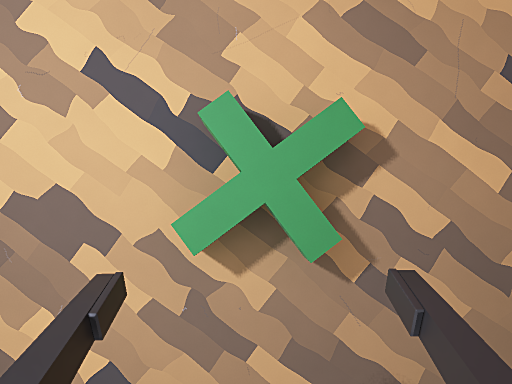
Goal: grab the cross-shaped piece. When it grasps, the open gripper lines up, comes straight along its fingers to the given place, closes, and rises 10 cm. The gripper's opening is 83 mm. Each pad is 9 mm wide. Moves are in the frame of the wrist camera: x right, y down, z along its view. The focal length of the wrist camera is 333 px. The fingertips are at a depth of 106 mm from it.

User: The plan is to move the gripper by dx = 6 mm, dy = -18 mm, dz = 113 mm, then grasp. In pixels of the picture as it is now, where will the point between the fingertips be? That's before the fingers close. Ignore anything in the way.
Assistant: (264, 207)

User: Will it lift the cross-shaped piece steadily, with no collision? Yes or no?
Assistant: No

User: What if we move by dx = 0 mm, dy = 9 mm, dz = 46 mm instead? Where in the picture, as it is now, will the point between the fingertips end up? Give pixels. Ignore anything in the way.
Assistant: (256, 275)

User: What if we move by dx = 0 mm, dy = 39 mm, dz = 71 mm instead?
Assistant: (256, 317)
